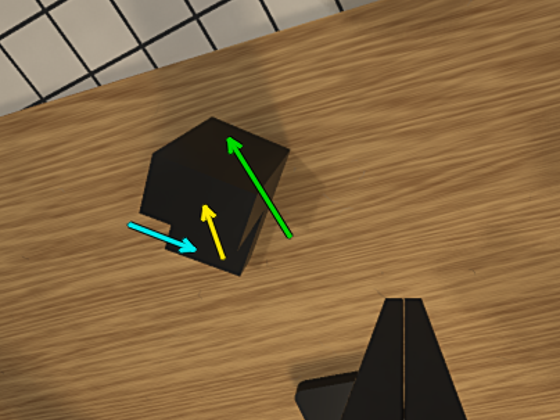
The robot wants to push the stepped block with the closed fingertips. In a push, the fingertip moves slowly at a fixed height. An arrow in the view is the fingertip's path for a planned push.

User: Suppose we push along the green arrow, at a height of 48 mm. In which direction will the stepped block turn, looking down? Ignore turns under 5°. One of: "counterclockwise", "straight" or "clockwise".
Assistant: counterclockwise
